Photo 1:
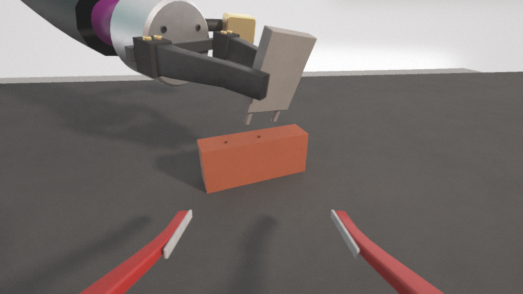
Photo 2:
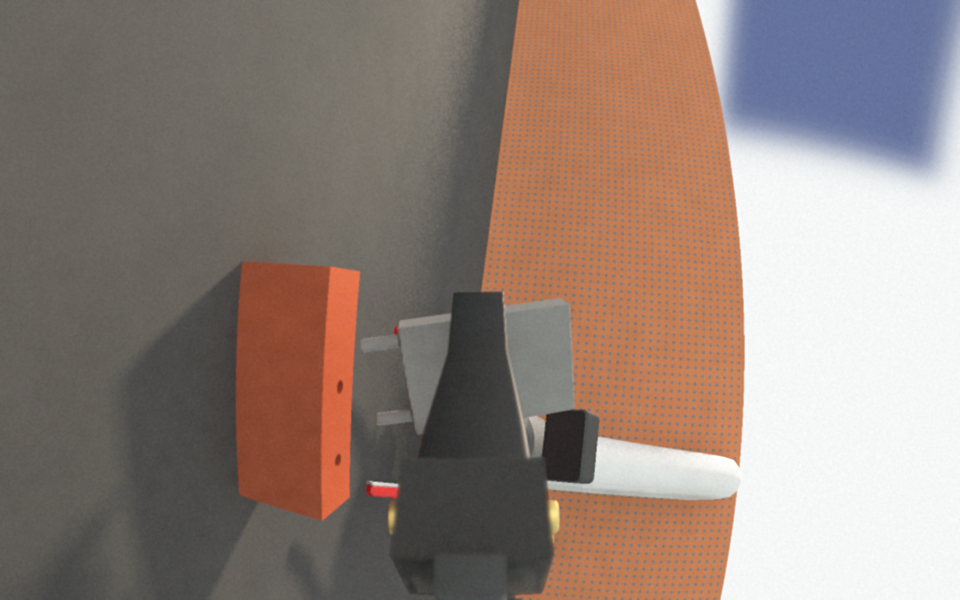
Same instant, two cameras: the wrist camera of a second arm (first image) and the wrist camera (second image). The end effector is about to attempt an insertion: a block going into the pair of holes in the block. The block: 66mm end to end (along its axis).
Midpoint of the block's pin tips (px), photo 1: (260, 122)
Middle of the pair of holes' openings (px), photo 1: (241, 139)
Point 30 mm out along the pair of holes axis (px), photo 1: (239, 100)
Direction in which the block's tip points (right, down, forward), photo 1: [-0.29, 0.75, 0.59]
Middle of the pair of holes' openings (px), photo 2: (338, 424)
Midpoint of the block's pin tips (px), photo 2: (368, 383)
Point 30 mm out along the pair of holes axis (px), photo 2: (423, 439)
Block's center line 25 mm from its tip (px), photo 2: (445, 373)
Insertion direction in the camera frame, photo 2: [-0.98, -0.08, 0.17]
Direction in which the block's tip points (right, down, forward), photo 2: [-0.99, 0.14, -0.10]
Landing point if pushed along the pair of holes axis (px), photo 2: (338, 379)
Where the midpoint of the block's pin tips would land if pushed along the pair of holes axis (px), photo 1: (260, 135)
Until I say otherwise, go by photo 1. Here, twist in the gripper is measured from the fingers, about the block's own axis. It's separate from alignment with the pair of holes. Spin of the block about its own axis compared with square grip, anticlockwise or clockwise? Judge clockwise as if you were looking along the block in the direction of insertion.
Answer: Clockwise
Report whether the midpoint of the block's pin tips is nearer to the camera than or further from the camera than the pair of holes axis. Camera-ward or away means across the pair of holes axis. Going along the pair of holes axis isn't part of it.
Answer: Further
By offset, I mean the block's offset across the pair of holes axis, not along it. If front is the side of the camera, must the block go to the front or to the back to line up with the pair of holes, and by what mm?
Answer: To the front, 6.4 mm.
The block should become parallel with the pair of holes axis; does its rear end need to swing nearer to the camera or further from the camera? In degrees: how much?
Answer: 11° further
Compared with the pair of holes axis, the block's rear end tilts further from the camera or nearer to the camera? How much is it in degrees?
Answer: 11° nearer
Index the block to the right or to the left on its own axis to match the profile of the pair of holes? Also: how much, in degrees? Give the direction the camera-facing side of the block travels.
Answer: 14° left
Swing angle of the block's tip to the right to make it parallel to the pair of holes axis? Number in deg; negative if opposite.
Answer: 17
